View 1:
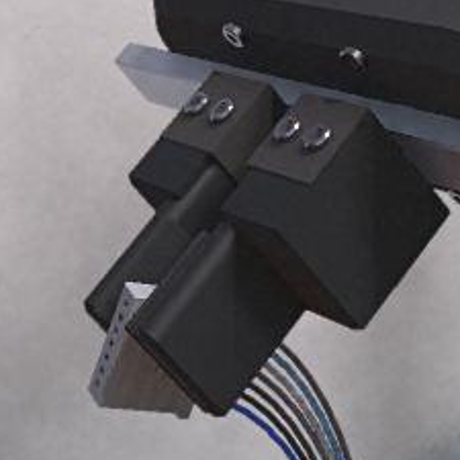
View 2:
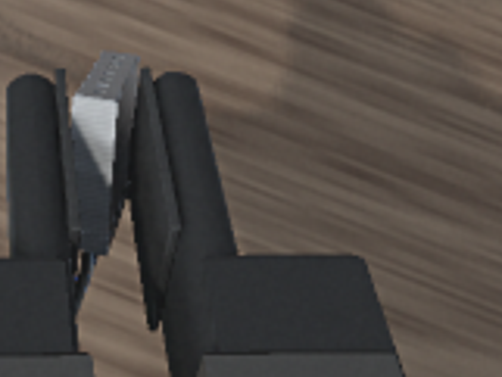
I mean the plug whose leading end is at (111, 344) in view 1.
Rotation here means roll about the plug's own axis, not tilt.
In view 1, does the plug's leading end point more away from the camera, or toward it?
Toward
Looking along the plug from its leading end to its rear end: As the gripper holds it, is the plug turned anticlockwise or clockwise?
Clockwise
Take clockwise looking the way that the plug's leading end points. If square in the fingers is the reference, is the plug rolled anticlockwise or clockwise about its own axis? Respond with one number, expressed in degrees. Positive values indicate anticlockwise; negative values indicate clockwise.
17
